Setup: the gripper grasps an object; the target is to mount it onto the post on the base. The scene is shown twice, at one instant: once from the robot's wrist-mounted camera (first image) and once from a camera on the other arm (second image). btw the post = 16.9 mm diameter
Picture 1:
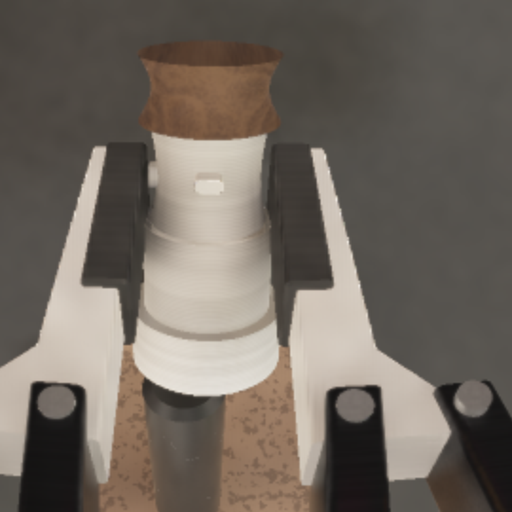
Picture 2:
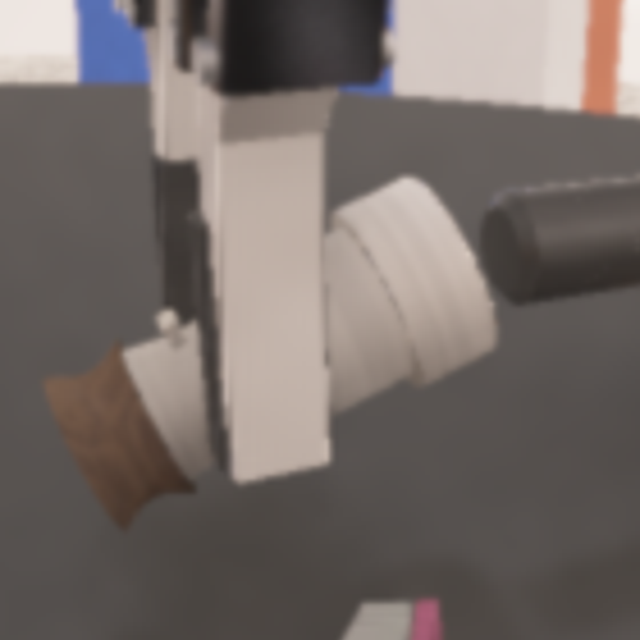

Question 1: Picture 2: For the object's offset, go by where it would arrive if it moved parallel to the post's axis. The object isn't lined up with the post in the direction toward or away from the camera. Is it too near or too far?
Too far
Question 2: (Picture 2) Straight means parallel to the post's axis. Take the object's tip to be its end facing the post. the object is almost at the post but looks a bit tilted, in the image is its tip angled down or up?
its tip is angled up.
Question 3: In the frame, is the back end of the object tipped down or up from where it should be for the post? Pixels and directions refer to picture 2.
down
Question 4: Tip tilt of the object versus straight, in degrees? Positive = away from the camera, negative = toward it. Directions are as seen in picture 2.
-8°
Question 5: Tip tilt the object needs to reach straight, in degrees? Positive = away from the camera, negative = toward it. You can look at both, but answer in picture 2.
+8°
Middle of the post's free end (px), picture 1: (184, 381)
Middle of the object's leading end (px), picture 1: (205, 353)
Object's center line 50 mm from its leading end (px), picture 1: (209, 103)
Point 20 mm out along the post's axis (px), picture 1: (182, 320)
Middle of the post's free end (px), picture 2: (499, 250)
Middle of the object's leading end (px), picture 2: (448, 264)
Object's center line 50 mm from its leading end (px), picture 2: (139, 425)
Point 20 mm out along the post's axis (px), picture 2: (368, 269)
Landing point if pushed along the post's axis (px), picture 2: (485, 258)
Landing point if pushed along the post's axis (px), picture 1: (205, 370)
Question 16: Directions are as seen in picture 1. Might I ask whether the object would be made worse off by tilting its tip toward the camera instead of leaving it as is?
Yes
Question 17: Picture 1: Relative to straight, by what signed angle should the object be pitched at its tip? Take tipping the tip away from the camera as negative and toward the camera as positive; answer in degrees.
-20°
